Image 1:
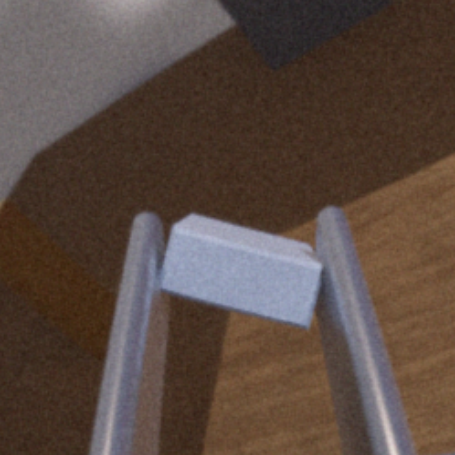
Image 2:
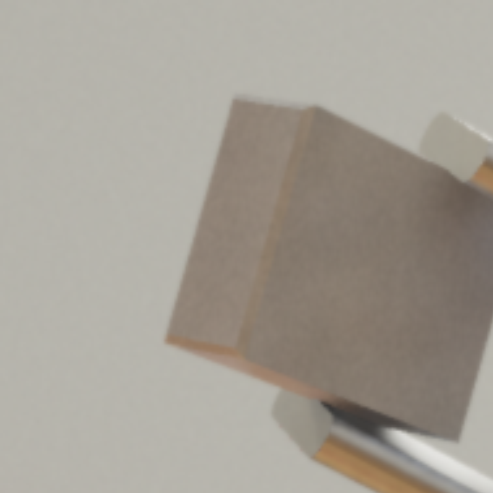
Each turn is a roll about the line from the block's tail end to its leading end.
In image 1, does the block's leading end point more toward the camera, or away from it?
Away

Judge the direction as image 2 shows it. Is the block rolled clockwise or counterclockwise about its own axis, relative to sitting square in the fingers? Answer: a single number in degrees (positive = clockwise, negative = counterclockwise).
-17

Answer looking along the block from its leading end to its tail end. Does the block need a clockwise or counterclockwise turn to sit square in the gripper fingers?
Clockwise
